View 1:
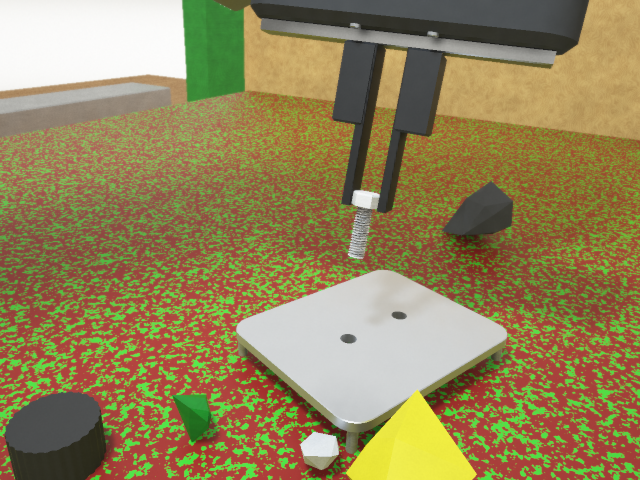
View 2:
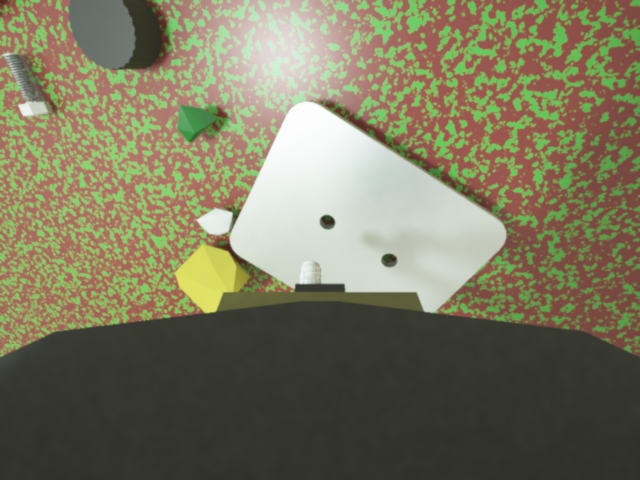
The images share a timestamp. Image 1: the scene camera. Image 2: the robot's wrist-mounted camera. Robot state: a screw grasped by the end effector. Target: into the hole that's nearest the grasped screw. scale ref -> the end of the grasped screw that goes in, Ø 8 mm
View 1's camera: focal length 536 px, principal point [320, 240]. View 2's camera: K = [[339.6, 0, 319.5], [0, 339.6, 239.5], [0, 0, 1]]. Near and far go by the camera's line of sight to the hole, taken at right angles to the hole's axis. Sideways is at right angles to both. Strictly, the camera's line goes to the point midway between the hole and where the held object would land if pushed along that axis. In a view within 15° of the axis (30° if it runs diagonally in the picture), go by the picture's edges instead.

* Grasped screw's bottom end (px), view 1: [356, 256]
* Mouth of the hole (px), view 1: [348, 338]
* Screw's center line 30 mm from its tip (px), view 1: [367, 195]
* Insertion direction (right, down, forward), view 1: [-0.04, 0.92, 0.40]
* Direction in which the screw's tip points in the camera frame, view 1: [-0.16, 0.96, 0.22]
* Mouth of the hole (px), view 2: [327, 222]
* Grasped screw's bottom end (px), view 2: [311, 268]
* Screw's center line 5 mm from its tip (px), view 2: [310, 275]
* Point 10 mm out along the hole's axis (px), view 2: [323, 230]
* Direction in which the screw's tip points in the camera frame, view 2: [0.00, -0.50, 0.87]
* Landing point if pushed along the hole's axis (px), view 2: [332, 222]
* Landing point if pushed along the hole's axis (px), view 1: [349, 335]

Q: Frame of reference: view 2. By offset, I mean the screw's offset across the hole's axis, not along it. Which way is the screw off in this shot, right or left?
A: It's off to the right.

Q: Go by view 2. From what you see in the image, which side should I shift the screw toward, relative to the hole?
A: The left

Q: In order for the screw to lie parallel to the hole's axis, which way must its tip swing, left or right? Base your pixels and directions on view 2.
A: Right

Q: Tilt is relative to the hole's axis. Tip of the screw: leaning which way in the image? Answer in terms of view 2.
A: Left

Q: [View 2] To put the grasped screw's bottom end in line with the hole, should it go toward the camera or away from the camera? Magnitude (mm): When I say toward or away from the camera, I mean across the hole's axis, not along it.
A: Away, 1.2 mm

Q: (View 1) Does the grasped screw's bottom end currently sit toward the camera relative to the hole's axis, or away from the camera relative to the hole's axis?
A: Away

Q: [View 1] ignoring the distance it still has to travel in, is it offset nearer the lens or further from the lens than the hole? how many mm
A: further from the lens, 2.6 mm
